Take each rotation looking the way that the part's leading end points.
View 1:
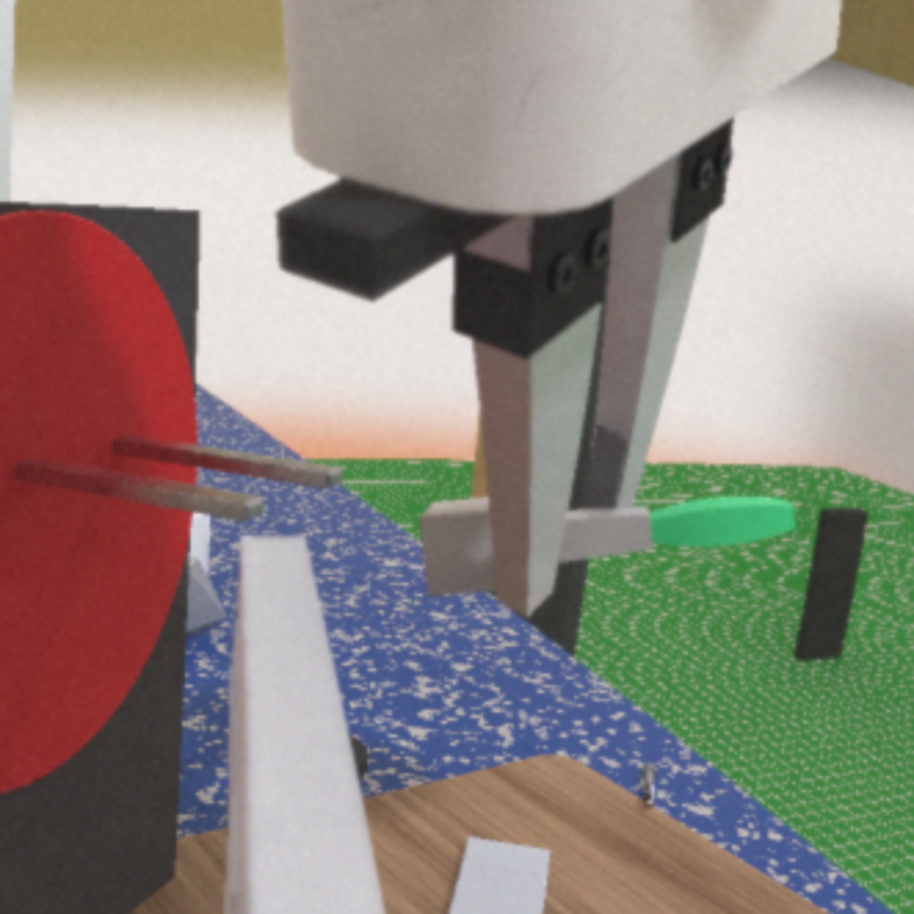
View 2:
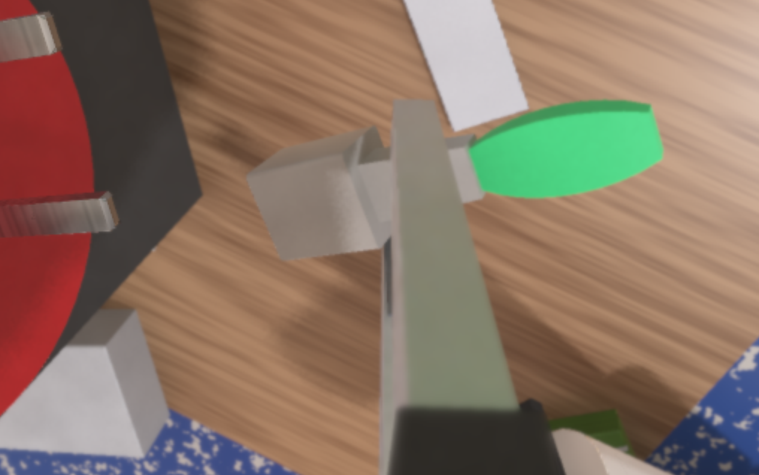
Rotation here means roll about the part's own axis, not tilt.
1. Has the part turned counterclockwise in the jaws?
no
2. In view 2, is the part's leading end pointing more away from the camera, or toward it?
away
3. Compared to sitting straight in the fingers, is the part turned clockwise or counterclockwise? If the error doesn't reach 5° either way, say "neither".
clockwise
